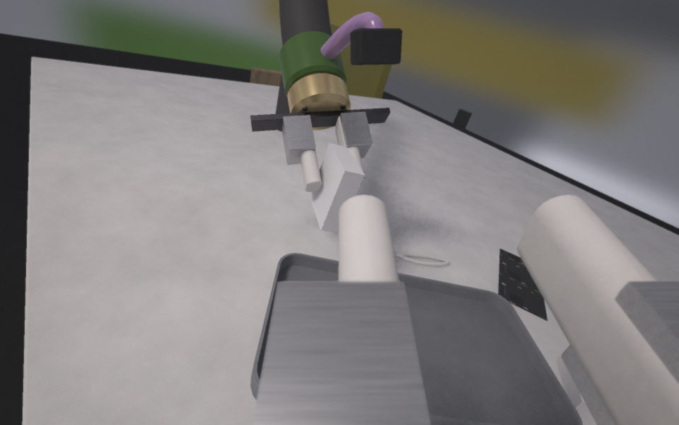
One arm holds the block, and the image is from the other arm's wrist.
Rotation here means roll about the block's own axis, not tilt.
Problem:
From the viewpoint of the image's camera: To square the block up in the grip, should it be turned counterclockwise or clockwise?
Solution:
counterclockwise

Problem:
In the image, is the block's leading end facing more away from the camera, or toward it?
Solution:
toward
